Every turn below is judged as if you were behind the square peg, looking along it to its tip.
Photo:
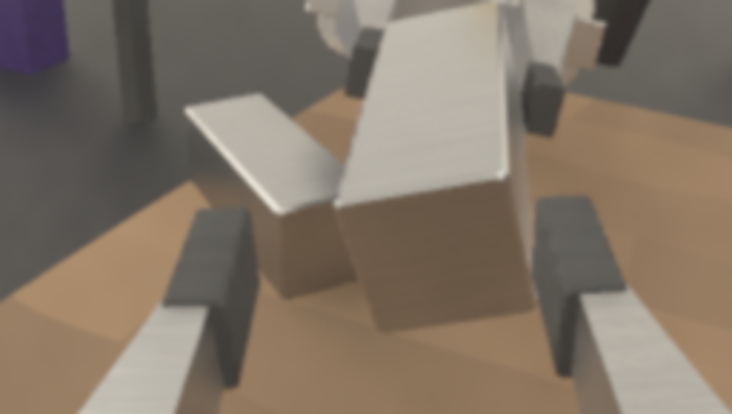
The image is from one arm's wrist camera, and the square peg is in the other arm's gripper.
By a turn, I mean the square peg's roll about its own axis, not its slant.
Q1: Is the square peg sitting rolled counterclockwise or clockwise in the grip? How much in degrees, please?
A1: 25 degrees clockwise
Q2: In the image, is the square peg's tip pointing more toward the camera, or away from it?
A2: Toward
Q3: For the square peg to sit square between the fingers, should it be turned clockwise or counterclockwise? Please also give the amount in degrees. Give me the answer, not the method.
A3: 25 degrees counterclockwise
